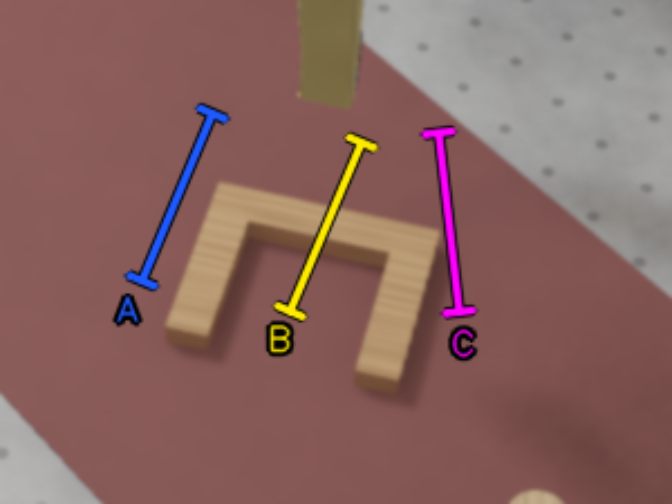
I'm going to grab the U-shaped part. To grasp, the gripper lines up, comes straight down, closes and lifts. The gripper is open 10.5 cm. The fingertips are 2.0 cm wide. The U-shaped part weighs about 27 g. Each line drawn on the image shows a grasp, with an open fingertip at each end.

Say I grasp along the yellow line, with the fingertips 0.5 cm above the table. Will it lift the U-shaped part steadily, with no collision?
Yes.
